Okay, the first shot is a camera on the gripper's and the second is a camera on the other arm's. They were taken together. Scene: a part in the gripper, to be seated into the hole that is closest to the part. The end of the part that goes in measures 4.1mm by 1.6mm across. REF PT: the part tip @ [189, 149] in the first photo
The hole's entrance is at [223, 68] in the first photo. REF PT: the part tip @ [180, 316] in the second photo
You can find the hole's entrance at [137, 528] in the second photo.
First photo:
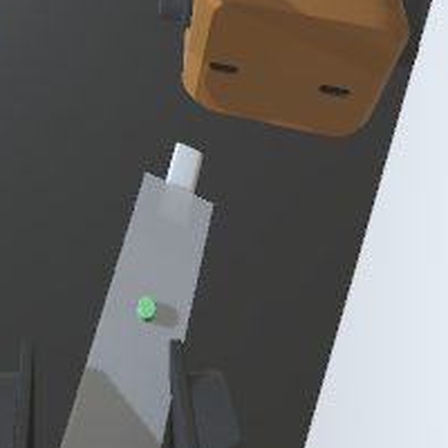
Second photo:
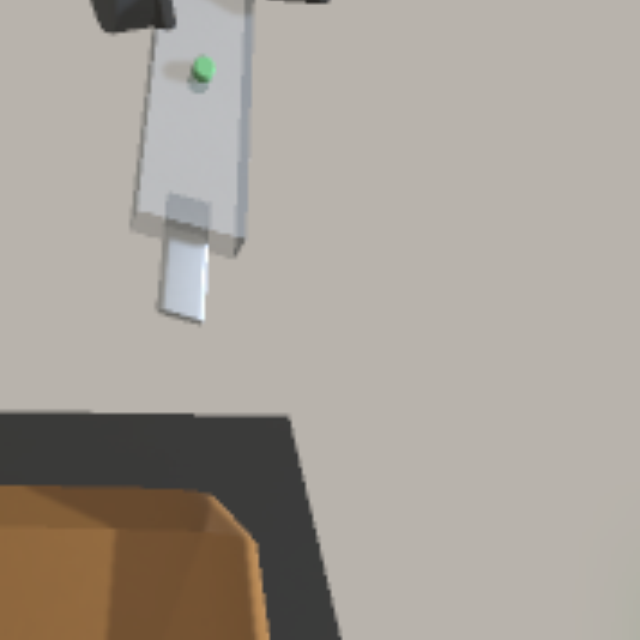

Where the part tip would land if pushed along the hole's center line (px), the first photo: [193, 62]
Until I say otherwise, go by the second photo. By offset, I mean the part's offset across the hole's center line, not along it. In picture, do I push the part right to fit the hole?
No
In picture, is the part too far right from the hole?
Yes
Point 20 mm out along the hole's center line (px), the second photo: [116, 238]
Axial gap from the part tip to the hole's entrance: 13.9 mm
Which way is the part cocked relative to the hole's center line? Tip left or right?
Left
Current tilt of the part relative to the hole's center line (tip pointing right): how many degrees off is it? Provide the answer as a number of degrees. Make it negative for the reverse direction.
-12.2
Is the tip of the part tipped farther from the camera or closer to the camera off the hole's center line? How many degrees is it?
Closer, 2.7 deg
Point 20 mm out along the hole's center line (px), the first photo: [223, 203]
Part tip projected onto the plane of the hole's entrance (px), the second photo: [203, 530]
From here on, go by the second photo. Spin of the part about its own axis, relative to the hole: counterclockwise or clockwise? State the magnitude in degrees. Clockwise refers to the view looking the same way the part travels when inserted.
Can't tell exactly from this view: somewhere between 5.0 deg clockwise and 30.0 deg counterclockwise. A closer look or another angle would help.
